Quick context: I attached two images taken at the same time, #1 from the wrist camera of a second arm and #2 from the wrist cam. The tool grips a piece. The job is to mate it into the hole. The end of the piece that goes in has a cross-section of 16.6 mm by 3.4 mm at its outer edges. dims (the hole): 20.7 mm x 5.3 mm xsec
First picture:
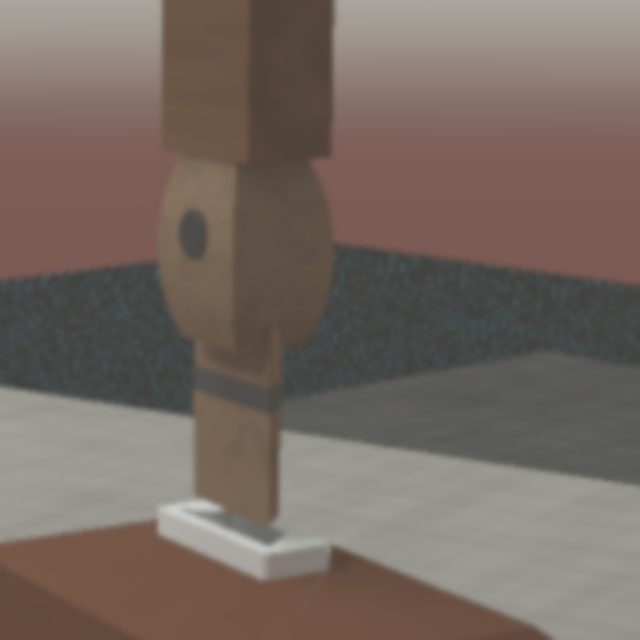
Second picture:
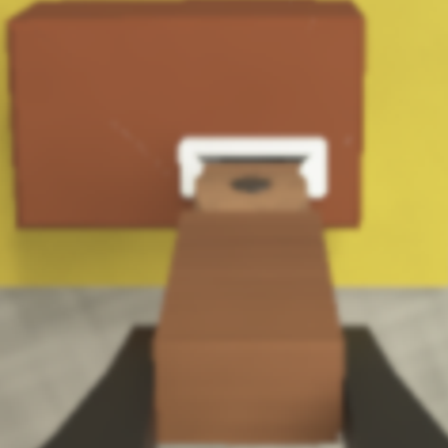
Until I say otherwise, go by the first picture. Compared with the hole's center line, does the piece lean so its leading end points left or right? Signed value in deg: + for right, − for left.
0
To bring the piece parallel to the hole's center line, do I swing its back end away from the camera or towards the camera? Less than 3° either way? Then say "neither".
neither
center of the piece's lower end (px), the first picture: (242,510)
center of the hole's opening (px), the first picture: (241,524)
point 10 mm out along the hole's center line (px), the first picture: (241,444)
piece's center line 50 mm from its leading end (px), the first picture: (245,92)
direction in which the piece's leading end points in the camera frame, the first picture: [0.01, 0.98, 0.21]
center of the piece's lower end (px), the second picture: (251,171)
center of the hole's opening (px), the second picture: (253,168)
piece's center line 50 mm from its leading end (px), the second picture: (250,269)
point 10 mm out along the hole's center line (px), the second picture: (253,184)
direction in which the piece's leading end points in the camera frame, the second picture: [0.00, -0.32, 0.95]
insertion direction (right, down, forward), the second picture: [0.00, -0.32, 0.95]
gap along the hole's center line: 2 mm
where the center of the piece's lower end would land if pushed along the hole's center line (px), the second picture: (251,168)
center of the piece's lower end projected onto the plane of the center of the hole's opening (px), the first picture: (242,525)
